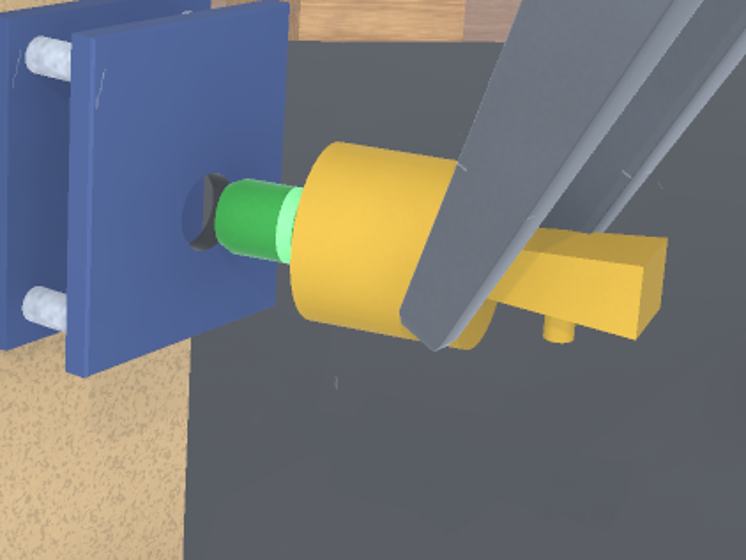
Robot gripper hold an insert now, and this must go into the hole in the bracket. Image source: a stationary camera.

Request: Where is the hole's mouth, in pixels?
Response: (208, 211)
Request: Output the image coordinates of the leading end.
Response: (228, 213)
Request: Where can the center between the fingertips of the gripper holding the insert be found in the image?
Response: (473, 312)
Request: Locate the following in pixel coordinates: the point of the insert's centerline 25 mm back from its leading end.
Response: (395, 243)
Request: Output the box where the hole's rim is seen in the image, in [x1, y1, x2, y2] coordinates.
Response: [181, 172, 233, 250]
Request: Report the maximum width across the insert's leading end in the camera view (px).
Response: 62
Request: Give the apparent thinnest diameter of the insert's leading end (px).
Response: 25
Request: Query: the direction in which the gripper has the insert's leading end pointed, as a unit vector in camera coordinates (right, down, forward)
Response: [-0.95, -0.16, 0.28]
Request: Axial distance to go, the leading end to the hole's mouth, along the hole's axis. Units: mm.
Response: 2.4 mm
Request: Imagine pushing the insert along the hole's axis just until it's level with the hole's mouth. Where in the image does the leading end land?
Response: (215, 210)
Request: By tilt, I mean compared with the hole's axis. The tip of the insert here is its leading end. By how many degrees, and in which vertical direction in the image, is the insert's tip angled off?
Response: 5.1° down
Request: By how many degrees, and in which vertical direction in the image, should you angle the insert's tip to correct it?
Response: 5.1° up
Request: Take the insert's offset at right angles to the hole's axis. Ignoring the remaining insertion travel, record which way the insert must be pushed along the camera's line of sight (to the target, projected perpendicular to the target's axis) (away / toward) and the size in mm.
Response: Toward, 1.5 mm
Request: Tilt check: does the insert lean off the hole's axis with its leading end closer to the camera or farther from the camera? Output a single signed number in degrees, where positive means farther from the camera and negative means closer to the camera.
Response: -13.7
